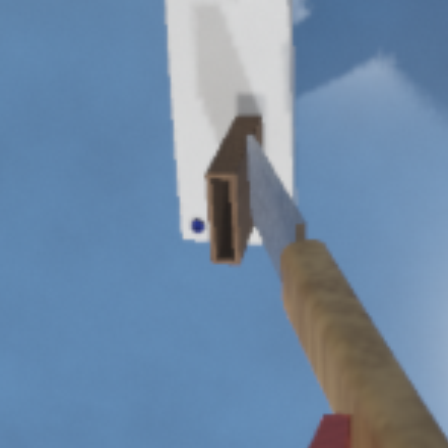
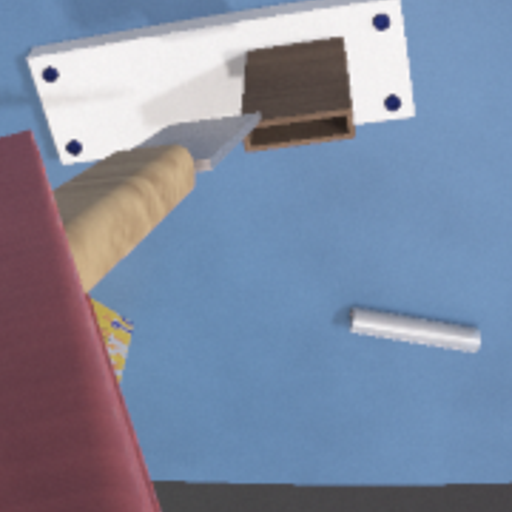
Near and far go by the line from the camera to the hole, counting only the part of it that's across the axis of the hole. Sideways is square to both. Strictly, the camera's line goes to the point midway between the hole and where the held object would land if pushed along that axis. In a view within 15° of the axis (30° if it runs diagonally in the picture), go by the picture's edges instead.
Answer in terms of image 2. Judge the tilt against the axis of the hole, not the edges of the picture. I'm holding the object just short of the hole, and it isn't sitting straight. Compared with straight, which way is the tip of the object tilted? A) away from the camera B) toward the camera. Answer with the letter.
A
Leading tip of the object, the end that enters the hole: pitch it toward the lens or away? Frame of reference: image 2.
Toward the lens
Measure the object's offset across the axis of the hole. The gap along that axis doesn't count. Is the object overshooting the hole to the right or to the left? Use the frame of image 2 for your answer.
left
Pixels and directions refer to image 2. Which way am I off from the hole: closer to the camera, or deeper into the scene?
Closer to the camera.
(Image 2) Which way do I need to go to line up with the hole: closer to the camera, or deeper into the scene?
Deeper into the scene.
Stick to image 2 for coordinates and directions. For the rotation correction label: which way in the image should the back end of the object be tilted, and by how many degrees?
Right, 9°
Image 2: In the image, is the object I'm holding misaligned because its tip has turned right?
Yes
